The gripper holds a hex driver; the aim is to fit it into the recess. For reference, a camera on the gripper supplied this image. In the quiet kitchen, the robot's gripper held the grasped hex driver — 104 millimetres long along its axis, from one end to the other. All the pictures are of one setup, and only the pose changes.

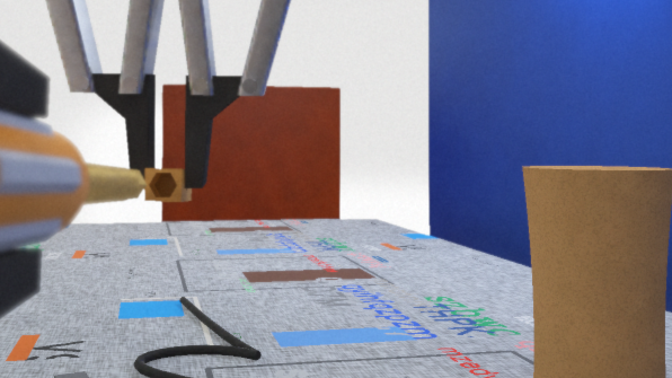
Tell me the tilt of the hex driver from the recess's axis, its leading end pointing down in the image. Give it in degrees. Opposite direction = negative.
0
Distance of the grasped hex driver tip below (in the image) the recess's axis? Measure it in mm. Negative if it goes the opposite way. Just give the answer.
0.0
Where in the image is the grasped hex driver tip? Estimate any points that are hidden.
(130, 184)
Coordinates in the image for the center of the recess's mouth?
(163, 185)
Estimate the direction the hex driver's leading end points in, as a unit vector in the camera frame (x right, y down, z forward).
[0.00, 0.09, 1.00]

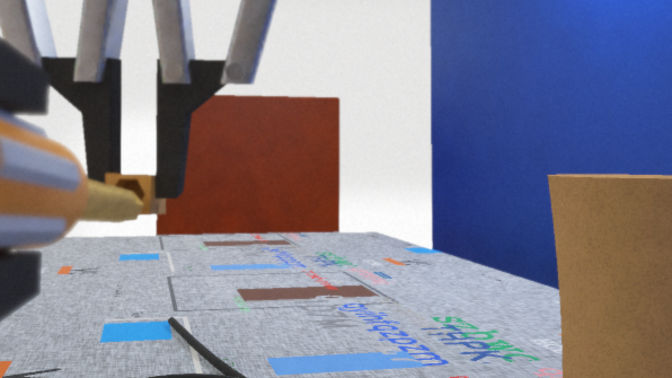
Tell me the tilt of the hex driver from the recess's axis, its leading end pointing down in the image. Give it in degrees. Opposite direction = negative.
2
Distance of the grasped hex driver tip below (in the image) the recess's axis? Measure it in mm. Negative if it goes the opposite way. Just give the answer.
3.1
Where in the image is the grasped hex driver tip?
(127, 207)
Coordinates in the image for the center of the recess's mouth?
(127, 194)
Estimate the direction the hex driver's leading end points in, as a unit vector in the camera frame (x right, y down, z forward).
[-0.01, 0.15, 0.99]

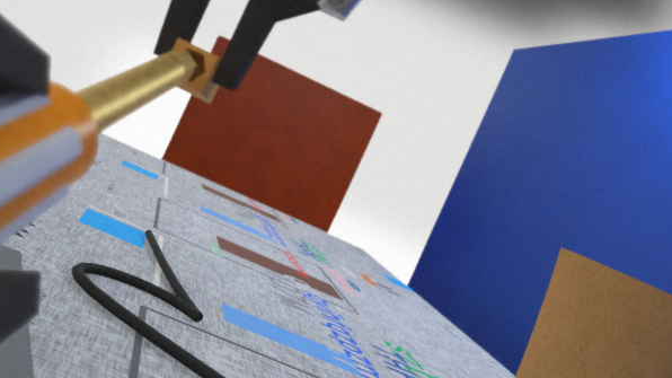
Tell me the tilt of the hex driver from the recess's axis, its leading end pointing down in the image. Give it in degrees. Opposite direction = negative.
-19
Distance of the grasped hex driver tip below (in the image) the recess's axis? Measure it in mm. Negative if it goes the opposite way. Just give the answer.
1.6
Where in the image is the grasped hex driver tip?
(181, 64)
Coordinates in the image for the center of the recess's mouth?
(189, 64)
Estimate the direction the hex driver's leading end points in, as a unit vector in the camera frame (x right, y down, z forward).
[0.16, -0.24, 0.96]

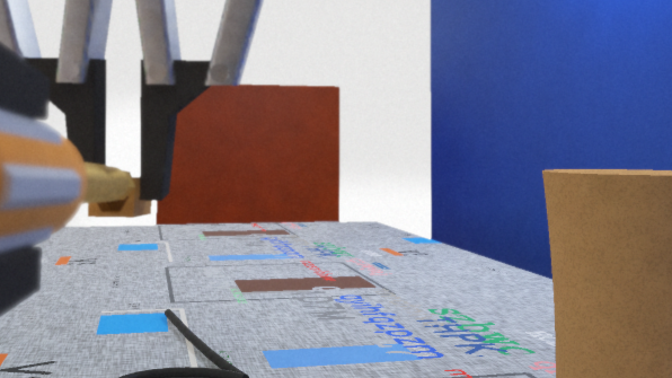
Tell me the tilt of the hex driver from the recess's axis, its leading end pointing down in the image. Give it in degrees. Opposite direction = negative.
0
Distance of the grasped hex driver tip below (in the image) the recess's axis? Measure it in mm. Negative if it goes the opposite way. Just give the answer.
-3.2
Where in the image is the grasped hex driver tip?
(119, 183)
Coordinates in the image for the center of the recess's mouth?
(111, 196)
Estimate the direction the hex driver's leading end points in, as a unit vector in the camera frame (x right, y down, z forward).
[-0.03, 0.09, 1.00]

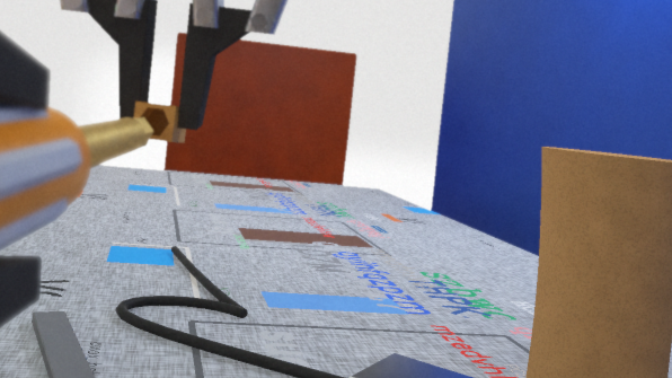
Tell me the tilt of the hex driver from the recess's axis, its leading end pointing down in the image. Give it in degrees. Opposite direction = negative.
-5
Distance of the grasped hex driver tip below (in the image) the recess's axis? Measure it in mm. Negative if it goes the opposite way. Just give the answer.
3.5
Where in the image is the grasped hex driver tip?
(137, 132)
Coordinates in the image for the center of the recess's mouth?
(153, 121)
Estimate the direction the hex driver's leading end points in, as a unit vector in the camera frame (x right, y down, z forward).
[0.02, -0.05, 1.00]

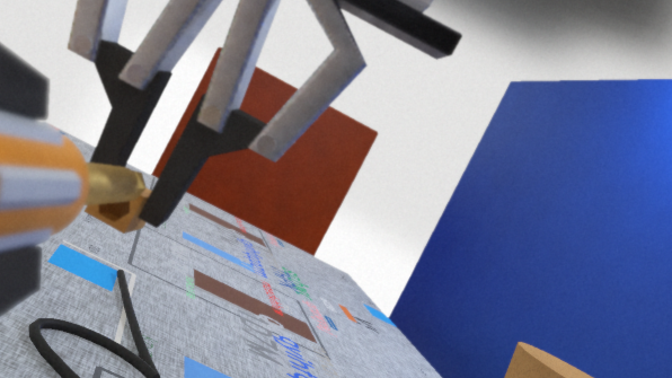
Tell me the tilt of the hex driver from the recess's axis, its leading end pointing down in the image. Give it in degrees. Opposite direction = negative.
0
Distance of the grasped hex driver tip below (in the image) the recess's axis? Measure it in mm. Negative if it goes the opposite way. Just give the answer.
-4.7
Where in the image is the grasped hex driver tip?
(130, 184)
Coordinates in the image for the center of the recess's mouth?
(114, 204)
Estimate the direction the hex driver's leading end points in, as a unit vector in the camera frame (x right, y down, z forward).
[0.00, 0.09, 1.00]

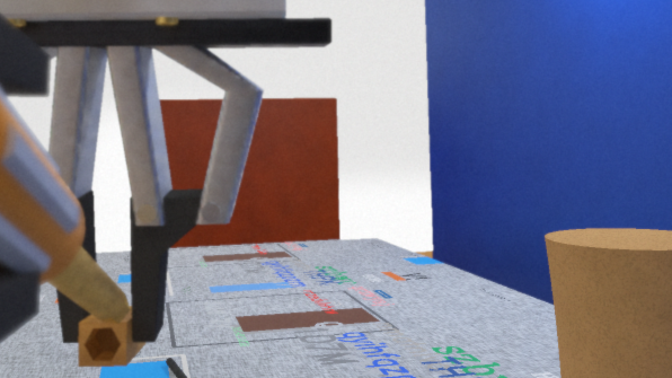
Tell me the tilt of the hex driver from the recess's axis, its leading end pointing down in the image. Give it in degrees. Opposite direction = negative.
19
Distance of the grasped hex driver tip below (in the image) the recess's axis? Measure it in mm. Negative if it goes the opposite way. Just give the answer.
-9.0
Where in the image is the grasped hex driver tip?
(114, 308)
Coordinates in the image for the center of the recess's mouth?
(102, 344)
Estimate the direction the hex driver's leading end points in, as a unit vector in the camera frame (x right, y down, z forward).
[-0.03, 0.41, 0.91]

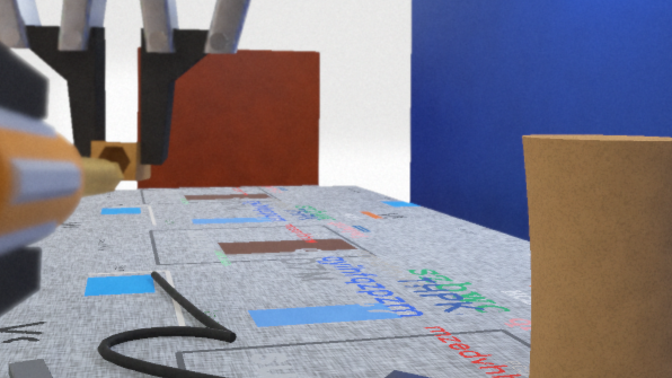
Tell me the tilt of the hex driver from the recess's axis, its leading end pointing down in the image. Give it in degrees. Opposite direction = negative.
2
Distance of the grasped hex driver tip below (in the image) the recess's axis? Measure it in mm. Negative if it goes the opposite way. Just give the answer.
3.4
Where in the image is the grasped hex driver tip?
(108, 176)
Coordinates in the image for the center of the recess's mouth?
(113, 161)
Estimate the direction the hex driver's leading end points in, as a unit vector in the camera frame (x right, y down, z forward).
[-0.07, 0.07, 1.00]
